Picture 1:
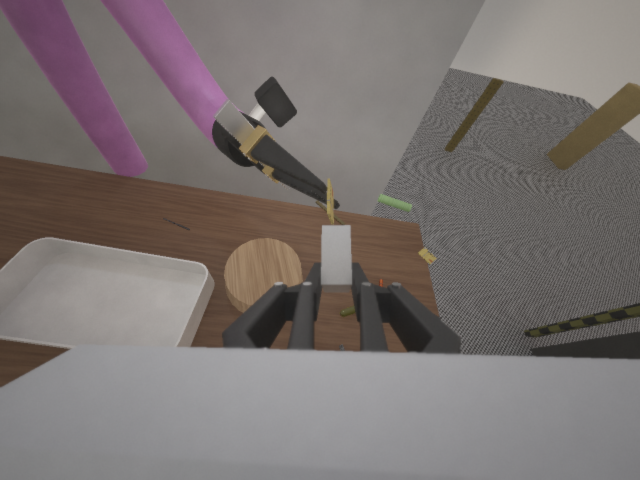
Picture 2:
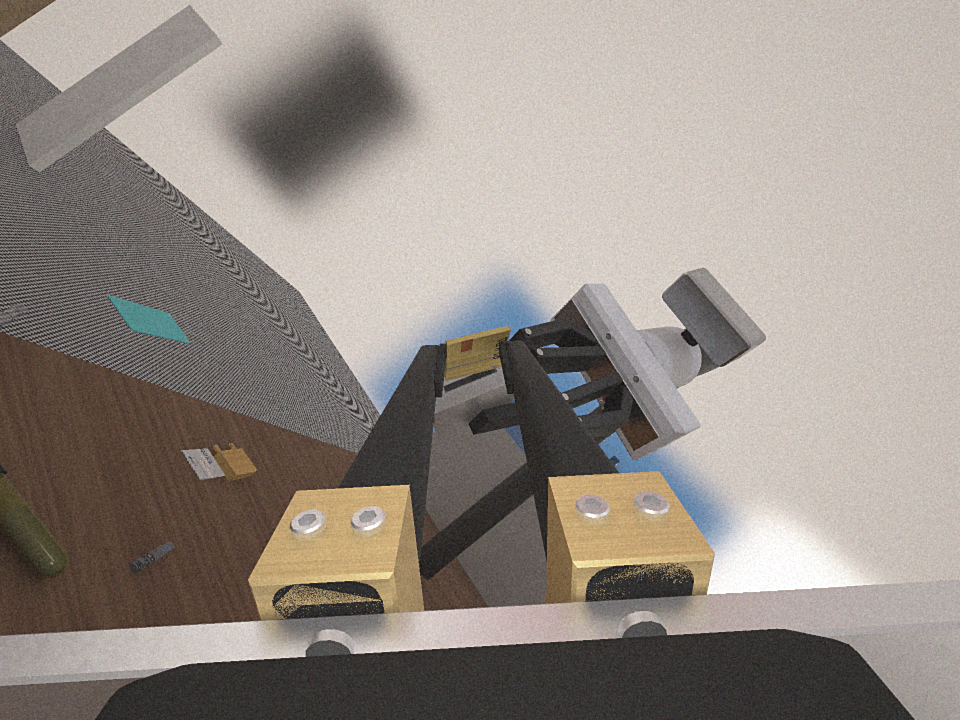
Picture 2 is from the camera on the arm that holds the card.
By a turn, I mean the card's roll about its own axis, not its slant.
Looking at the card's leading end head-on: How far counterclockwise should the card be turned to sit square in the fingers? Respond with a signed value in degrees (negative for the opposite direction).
15
